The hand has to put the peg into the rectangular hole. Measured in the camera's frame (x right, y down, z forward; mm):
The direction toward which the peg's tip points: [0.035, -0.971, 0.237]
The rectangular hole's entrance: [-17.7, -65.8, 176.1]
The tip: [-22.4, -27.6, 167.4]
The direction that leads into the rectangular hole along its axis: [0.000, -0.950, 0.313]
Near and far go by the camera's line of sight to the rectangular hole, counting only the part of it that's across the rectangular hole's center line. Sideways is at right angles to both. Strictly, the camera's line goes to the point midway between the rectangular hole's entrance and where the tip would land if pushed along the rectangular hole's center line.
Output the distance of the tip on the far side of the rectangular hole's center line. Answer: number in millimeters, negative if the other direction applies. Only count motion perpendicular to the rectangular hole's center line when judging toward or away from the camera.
4.3
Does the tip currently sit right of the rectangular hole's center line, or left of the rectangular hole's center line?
left
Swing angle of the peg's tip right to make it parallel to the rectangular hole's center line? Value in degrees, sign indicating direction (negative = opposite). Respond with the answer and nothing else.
-1
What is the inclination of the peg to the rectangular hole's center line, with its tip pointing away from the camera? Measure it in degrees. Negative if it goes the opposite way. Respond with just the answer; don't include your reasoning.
-5
